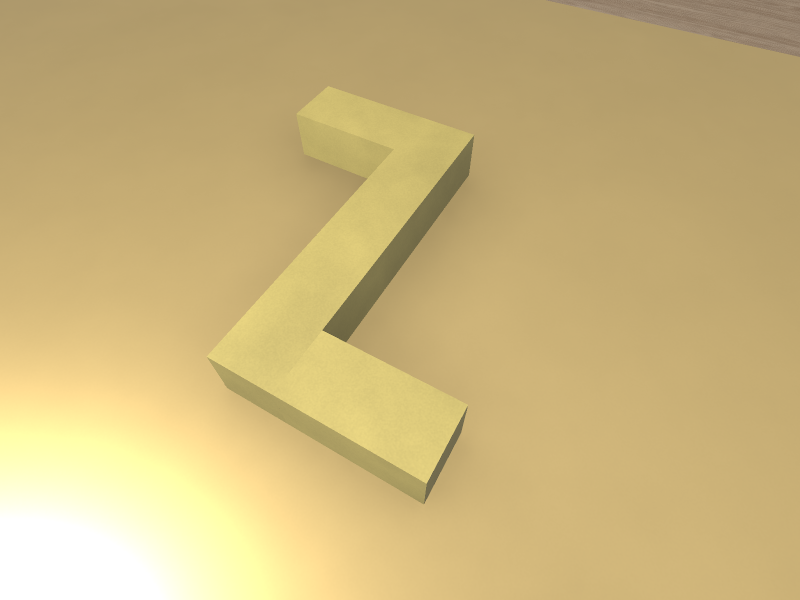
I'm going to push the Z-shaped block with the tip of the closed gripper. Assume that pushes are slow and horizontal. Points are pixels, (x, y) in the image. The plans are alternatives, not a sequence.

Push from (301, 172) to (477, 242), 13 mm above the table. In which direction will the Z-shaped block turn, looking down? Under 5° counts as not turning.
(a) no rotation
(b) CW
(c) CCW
b

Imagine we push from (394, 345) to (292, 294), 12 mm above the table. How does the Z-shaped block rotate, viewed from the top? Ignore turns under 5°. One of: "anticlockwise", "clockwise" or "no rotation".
clockwise

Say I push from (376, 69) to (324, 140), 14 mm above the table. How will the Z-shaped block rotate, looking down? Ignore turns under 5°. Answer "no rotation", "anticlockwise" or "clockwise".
anticlockwise
